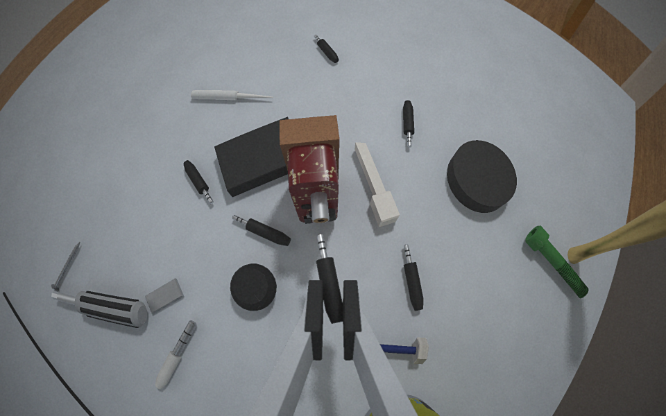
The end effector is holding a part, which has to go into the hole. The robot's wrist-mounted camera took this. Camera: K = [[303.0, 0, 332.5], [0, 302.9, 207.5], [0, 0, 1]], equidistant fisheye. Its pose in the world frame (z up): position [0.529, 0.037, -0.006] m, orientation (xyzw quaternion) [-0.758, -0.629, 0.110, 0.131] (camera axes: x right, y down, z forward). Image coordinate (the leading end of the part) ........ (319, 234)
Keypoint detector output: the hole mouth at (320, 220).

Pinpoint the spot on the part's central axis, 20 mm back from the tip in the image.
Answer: (326, 270)

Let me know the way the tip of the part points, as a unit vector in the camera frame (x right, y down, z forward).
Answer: [-0.19, -0.91, 0.37]

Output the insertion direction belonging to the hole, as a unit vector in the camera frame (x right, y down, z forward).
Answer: [-0.10, -0.94, 0.34]

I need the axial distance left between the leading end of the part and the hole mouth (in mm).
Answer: 8.1

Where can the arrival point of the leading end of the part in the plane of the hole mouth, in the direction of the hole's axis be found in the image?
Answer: (318, 220)

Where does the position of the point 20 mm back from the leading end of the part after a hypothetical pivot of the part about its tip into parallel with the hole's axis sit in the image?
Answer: (323, 271)

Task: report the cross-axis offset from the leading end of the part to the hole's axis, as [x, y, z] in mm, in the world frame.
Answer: [0.1, 1.2, -1.2]

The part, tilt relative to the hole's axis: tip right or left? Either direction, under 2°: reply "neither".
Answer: Left

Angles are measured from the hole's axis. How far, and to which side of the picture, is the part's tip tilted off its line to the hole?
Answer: 6° to the left

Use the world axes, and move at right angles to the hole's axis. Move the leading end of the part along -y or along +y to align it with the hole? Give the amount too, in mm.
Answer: 1.2 mm +y

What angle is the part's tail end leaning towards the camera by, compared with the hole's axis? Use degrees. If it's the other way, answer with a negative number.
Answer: 3

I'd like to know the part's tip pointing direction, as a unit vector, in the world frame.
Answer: [-1.00, -0.01, -0.04]
